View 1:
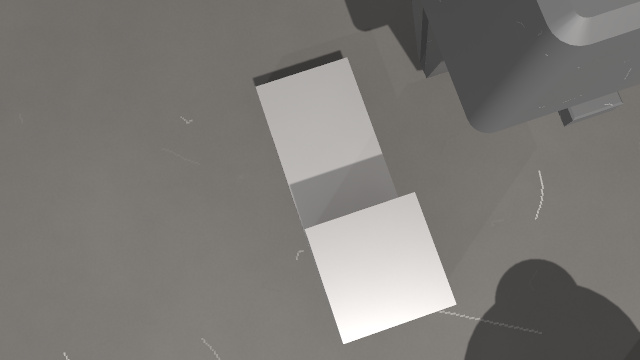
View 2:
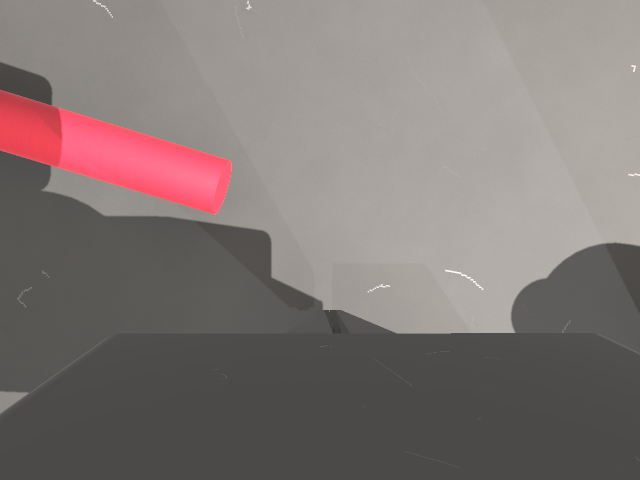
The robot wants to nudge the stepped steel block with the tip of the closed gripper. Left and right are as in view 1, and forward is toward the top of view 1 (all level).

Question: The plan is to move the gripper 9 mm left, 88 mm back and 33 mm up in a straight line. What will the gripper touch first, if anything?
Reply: The stepped steel block
